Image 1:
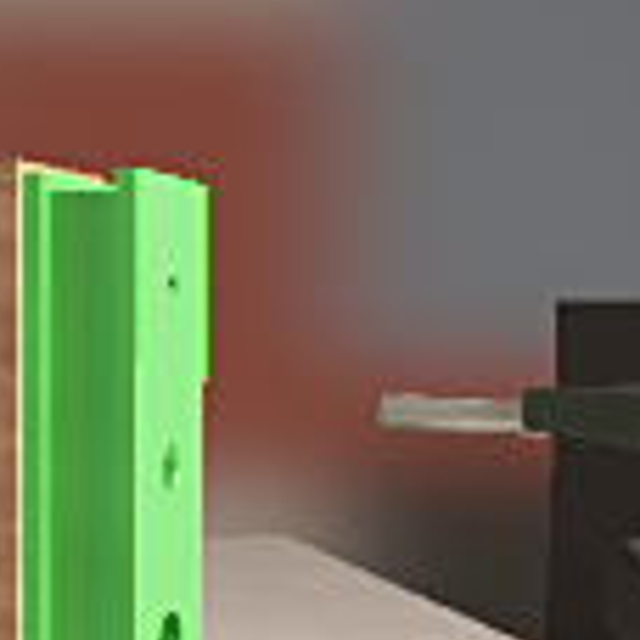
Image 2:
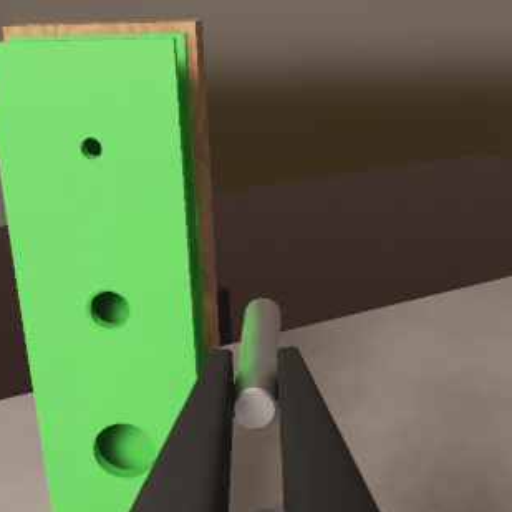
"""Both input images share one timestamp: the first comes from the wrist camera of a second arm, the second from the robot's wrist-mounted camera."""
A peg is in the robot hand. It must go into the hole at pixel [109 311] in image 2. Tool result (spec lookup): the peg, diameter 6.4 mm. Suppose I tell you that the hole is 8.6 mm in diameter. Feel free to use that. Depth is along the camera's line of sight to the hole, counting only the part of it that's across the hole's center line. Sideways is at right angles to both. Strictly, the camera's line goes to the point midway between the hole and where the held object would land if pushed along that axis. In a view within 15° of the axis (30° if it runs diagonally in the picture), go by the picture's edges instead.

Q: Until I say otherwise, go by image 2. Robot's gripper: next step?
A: Move the peg 28.3 mm left and 22.4 mm to the far side. Then slide it straight in.
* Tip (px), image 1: [381, 411]
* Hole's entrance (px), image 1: [171, 468]
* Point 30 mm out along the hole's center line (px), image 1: [327, 475]
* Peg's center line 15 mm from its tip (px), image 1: [455, 414]
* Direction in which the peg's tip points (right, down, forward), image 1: [-0.93, -0.08, 0.35]
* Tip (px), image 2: [262, 314]
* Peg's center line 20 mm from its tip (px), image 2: [259, 357]
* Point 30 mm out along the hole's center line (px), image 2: [78, 365]
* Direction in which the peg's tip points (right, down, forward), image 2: [0.02, -0.42, 0.91]
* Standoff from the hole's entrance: 32.2 mm
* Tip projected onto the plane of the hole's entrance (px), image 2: [267, 262]
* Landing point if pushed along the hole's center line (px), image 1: [229, 406]
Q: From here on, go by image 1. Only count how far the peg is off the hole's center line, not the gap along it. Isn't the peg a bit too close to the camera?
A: No
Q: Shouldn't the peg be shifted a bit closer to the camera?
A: Yes
